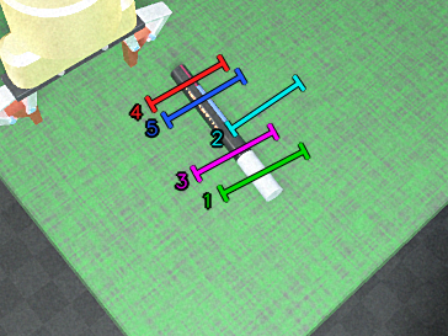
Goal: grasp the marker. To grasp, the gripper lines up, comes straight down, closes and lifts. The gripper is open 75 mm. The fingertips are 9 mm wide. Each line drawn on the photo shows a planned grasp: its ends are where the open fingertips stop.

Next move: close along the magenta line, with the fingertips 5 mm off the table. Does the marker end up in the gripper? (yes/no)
yes
